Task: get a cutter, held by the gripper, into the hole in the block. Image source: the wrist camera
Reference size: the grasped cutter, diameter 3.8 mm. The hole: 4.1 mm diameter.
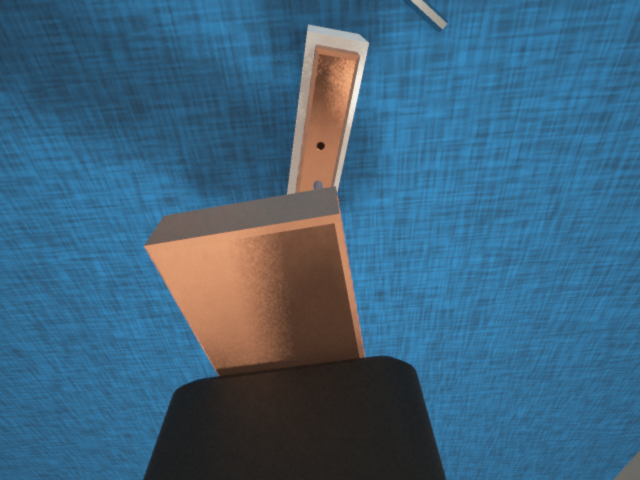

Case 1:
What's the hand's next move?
Swing the cutter's back end 5° farther from the camera, pivoting on its leading end. Move the cutter 2 mm right and 4 mm closer to the camera. Then slide it straight in.
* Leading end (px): (318, 184)
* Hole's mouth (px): (320, 146)
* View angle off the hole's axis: 20°
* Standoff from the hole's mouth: 36 mm
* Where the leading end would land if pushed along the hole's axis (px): (317, 153)
